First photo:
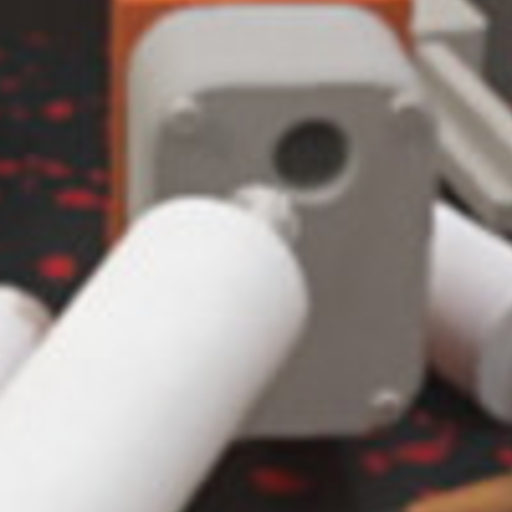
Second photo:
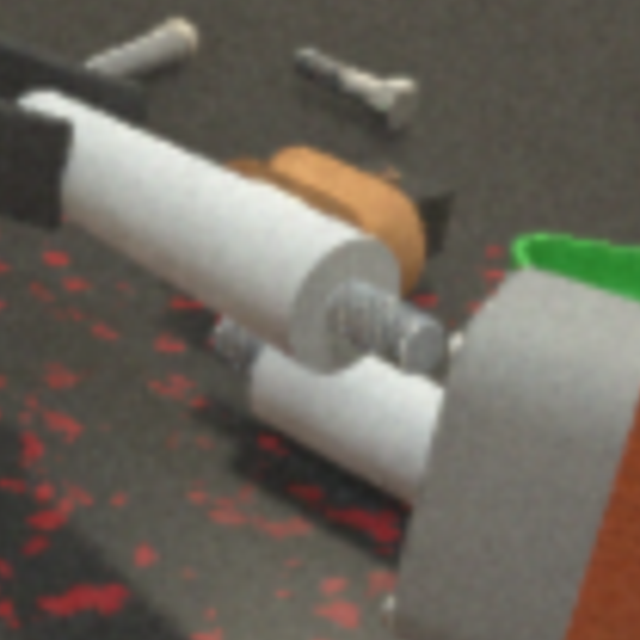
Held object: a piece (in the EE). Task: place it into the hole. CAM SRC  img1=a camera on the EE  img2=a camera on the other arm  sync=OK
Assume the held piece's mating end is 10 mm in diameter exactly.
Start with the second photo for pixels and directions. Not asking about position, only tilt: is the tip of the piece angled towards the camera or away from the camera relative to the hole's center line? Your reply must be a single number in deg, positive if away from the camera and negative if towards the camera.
-27

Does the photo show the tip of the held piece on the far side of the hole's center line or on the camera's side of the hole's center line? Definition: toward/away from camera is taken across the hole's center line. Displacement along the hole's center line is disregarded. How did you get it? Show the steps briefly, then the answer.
The second photo: tip at (423, 349), hole at (472, 365)
The first photo: tip at (262, 219), hole at (313, 160)
Let g be the gap along the axis, d the offset away from the second photo's camera, and s the offset downward in the second photo
s ≈ 0.1 mm
In the second photo it looks 8.1 mm out along the axis: 0.98 g - 0.18 d = 8.1
In the first photo it looks -9.0 mm across the axis (right is positive): -1.0 d + 0.04 s = -9.0
Solving: g = 9.9 mm, d = 9.0 mm
Answer: Far side

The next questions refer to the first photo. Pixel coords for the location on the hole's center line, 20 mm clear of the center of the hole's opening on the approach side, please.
(339, 225)

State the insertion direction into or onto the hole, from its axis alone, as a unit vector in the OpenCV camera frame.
[-0.09, -0.40, 0.91]

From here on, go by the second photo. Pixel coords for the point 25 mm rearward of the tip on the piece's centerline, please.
(319, 292)

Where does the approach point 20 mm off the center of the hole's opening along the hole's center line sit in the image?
(350, 323)

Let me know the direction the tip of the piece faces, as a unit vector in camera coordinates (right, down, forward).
[0.63, 0.38, -0.68]

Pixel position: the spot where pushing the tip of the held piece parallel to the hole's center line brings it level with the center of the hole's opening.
(482, 369)

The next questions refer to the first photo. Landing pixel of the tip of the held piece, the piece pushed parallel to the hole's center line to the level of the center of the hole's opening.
(252, 188)

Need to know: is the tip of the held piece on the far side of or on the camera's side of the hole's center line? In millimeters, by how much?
0.8 mm to the far side
